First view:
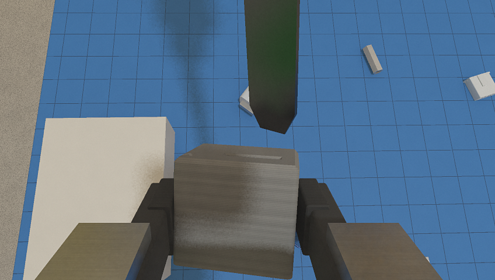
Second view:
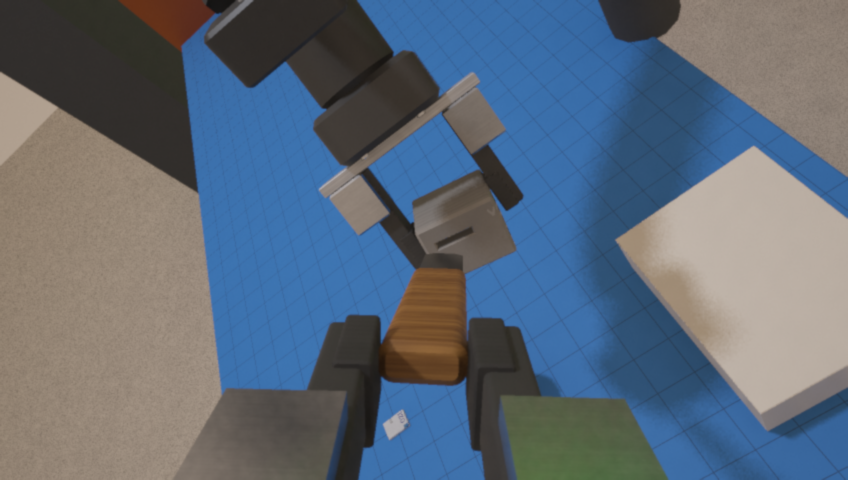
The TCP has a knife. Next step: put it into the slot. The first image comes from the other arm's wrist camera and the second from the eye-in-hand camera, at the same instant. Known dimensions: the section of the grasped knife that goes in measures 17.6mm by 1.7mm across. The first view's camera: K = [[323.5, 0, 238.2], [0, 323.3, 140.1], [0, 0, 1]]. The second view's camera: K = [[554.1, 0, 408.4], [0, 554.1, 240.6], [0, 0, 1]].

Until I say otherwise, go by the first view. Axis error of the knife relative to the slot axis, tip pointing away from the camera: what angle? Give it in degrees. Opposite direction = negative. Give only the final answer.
22
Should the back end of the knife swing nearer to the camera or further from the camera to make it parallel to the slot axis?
further
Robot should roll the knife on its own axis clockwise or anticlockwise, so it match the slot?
anticlockwise
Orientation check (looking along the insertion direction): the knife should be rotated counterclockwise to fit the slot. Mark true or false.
True
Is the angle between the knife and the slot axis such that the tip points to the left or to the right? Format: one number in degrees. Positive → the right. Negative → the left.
4
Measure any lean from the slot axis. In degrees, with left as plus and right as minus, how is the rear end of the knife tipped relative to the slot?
+4°
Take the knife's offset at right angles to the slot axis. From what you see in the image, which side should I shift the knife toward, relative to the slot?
The left
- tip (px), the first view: (272, 130)
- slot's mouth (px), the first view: (252, 156)
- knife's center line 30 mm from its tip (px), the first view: (271, 42)
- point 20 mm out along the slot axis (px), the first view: (254, 99)
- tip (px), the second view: (444, 254)
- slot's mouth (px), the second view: (454, 238)
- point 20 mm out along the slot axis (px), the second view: (459, 259)
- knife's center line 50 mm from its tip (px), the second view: (440, 274)
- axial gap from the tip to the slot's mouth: 9 mm
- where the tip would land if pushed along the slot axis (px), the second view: (442, 244)
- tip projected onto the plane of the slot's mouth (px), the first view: (271, 157)
